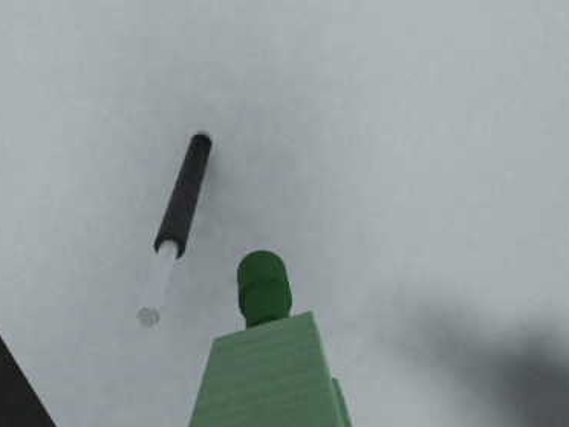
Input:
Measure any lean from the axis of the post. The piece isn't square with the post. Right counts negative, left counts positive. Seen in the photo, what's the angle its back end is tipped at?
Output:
-3°

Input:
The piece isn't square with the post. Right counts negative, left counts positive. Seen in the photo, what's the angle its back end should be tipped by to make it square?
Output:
3°

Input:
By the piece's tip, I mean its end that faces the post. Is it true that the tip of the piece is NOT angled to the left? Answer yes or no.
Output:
no

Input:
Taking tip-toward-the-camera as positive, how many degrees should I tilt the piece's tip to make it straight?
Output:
7 degrees

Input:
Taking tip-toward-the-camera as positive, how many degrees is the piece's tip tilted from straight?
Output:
-7 degrees

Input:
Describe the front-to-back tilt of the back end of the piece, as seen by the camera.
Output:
Leaning toward the camera

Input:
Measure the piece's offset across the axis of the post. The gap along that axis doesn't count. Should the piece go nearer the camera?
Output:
No

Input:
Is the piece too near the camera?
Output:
Yes

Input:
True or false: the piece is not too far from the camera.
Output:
True

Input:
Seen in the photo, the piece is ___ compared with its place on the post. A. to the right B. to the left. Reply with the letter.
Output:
A

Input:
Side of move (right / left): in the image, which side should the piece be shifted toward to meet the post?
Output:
Left

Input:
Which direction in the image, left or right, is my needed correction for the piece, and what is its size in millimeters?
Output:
Left, 25.7 mm
